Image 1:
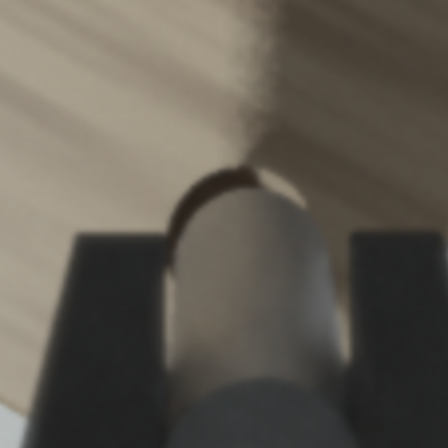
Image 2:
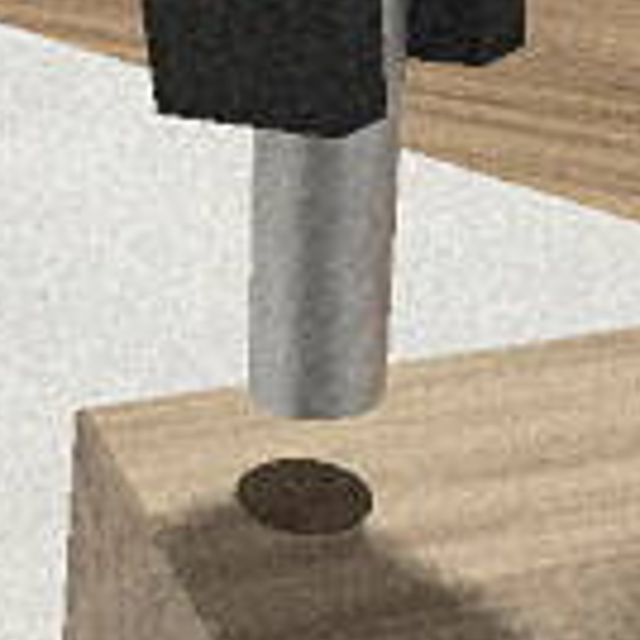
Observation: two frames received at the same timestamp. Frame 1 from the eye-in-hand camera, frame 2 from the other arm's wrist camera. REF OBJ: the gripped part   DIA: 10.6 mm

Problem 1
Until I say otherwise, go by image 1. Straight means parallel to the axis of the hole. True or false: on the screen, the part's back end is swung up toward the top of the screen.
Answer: False
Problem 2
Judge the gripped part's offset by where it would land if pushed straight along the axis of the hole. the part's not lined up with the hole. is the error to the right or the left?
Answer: to the right
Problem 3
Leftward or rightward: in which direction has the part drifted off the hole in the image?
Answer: Rightward
